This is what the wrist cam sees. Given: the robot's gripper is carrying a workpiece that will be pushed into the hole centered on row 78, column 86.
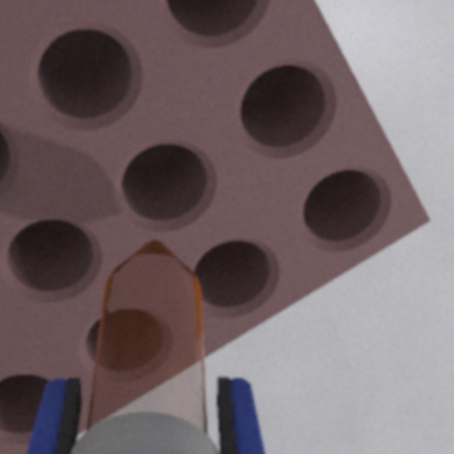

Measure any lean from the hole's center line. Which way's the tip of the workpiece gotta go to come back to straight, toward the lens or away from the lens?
Toward
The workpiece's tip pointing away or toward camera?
away
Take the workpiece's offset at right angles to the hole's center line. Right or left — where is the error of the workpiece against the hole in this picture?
Right
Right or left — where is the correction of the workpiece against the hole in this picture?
Left
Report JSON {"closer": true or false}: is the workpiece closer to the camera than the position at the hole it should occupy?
{"closer": false}
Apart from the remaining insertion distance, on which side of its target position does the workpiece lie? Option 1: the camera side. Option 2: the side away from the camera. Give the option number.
2
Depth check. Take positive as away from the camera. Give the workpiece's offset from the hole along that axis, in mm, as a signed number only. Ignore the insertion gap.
+37.4
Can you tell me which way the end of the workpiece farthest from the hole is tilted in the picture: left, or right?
Left
